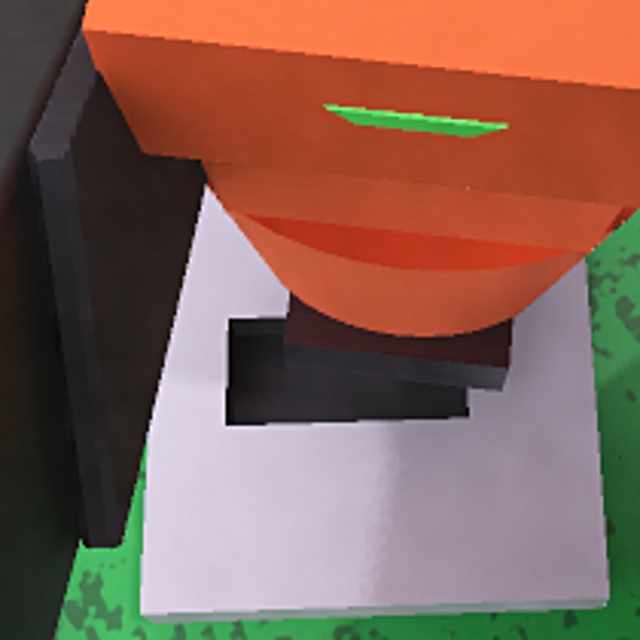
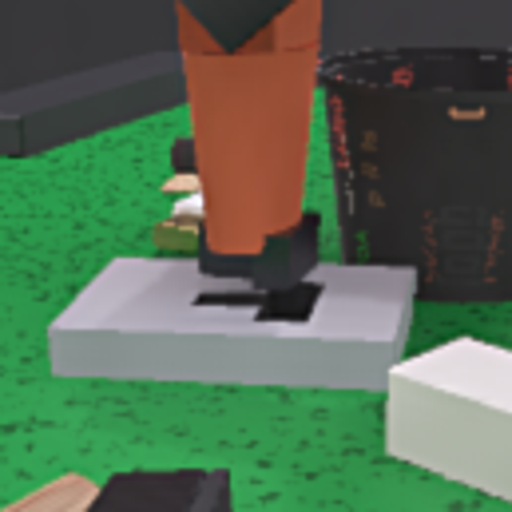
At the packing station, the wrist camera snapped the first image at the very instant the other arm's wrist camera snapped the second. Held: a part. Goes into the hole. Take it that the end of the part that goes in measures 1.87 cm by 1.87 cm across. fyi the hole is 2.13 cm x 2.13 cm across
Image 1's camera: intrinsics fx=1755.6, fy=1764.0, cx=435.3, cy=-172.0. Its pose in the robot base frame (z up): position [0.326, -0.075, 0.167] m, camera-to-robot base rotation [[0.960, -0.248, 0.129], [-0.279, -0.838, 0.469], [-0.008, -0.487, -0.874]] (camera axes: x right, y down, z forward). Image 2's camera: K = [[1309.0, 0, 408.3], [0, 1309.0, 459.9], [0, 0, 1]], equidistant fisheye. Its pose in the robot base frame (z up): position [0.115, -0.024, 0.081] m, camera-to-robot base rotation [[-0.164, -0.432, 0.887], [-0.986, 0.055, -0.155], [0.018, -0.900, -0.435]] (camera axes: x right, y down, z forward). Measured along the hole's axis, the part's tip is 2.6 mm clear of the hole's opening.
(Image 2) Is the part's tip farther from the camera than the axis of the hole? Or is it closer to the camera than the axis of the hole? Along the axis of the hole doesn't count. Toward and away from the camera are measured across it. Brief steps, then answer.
Image 2: tip at (254, 275), hole at (256, 300)
Image 1: tip at (405, 274), hole at (346, 299)
Let g be the gap along the axis, d the offset away from image 2's camera, and s the offset to the right in image 2
s ≈ -0.2 mm
In image 2 it looks 4.3 mm out along the axis: 0.95 g + 0.32 d = 4.3
In image 1 it looks 5.6 mm across the axis (right is positive): 1.0 d + 0.01 s = 5.6
Solving: g = 2.6 mm, d = 5.6 mm
=> Farther
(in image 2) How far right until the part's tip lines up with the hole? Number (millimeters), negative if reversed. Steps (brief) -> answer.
Tip at (254, 275), hole at (256, 300)
Gap along the axis ≈ 2.6 mm
Pushed straight in, it lands at (254, 289)
Its miss has a component of 1.2 px left
Scale that way ≈ 5.74 px/mm
Offset = 1.2 / 5.74 = 0.2 mm
=> 0.2
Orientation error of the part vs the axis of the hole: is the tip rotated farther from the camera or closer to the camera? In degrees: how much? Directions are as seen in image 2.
Closer, 3 degrees
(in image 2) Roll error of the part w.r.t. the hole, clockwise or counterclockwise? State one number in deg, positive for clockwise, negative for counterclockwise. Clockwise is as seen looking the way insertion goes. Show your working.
Across its tip, its midline runs from (207, 272) to (302, 279)
Matched to the hole, that would run from (205, 274) to (304, 277)
So it's rolled about 7° clockwise
=> 7
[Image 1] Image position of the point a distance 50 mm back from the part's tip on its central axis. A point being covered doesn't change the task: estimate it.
(424, 65)
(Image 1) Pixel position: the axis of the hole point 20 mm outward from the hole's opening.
(333, 235)
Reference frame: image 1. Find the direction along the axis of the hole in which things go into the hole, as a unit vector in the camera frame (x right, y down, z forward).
[0.01, 0.49, 0.87]
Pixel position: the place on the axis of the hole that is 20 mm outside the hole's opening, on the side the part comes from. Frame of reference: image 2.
(253, 187)
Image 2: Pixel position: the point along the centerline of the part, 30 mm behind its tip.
(252, 105)
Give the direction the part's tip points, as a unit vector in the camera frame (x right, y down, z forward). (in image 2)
[-0.02, 0.92, 0.39]
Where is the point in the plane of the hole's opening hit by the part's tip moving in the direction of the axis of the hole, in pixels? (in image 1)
(406, 282)
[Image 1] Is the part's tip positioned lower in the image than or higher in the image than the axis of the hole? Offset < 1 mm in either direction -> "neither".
Higher
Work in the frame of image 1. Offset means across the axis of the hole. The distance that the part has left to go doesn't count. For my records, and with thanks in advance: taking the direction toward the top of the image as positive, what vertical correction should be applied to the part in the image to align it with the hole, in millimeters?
-1.5 mm
